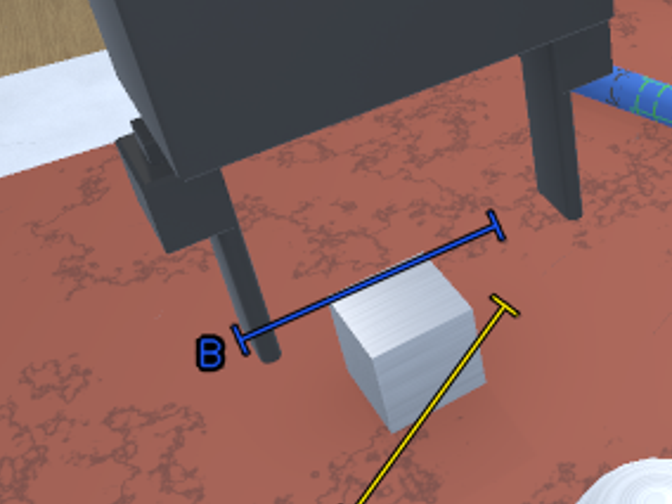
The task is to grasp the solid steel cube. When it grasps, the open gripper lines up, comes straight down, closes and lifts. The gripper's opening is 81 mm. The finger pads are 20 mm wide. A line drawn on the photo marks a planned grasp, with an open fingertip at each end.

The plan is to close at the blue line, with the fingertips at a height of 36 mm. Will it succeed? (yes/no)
no
